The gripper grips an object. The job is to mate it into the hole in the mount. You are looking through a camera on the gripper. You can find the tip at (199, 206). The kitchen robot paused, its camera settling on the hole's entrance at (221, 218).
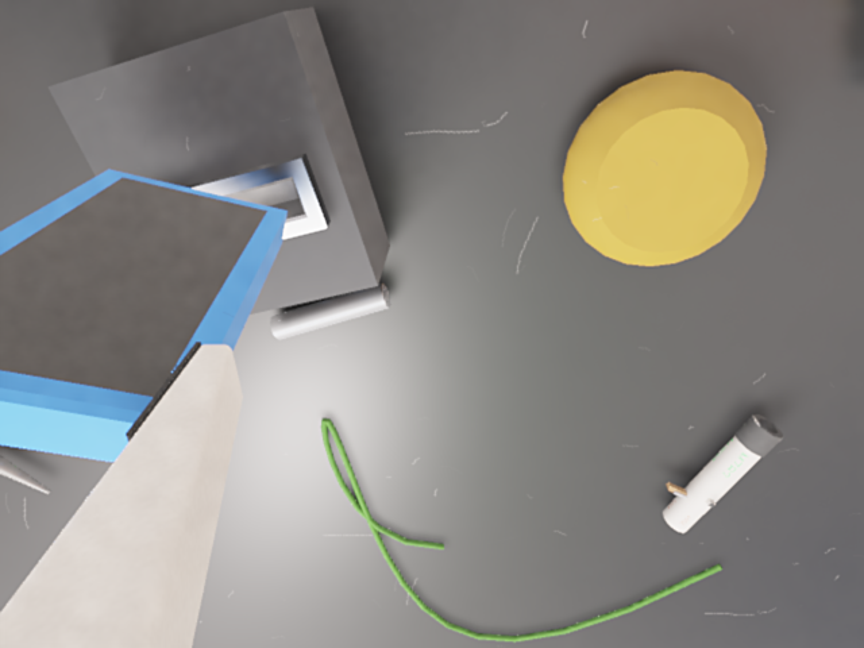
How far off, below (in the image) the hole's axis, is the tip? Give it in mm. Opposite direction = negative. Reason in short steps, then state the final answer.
Tip at (199, 206), hole at (221, 218)
Gap along the axis ≈ 8.4 mm
Pushed straight in, it lands at (210, 197)
Its miss has a component of 21.1 px up in the image
Scale that way ≈ 3.23 px/mm
Offset = 21.1 / 3.23 = 6.5 mm
Answer: -6.5
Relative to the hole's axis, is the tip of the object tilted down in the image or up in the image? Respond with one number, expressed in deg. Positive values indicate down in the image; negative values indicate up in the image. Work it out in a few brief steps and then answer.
Tip at (199, 206)
50 mm back along its center line: (135, 273)
If it were straight, that would be at (110, 279)
The difference has a component of 6.6 px up in the image
At about 4.36 px/mm, that's 6.6 / 4.36 = 1.5 mm
Its tail end leans asin(1.5 / 50) = 2° that way, so its tip points down in the image
Answer: 2
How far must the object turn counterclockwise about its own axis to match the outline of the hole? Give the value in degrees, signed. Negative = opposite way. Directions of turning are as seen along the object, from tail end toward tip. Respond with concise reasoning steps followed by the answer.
Across its tip, its midline runs from (114, 186) to (281, 224)
Matched to the hole, that would run from (124, 228) to (276, 183)
So it's rolled about 30° clockwise
Answer: 30
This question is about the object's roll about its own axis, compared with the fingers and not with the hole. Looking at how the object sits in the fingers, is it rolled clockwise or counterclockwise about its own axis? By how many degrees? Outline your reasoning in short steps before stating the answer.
Across its tip, its midline runs from (114, 186) to (281, 224)
Square in the fingers, that would run from (117, 210) to (281, 201)
So it's rolled about 17° clockwise
Answer: 17° clockwise
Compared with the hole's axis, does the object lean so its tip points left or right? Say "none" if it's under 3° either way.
Left
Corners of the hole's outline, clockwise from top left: (141, 220), (290, 180), (304, 215), (157, 252)
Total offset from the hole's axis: 6.9 mm
